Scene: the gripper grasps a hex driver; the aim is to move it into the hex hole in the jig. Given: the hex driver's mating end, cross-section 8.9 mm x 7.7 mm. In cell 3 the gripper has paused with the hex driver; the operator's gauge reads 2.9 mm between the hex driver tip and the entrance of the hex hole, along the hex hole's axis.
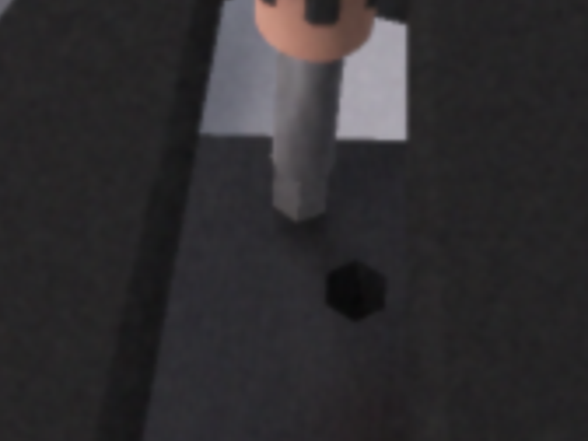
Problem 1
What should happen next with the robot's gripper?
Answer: Swing the hex driver's top 8° to the left and 5° away from the viewer, pivoting on its tip. Shift the hex driver 6.2 mm to the right and 13.9 mm toward the viewer. Then guide it straight in.
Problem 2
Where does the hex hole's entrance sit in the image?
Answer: [355, 290]
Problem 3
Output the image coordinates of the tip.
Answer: [299, 197]
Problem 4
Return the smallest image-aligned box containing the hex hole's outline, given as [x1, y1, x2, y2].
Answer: [324, 261, 386, 321]
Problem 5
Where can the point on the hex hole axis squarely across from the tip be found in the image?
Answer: [353, 276]
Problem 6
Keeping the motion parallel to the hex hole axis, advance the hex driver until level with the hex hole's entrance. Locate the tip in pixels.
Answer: [301, 210]
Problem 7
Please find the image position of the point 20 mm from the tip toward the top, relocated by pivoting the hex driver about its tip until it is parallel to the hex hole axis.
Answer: [284, 102]
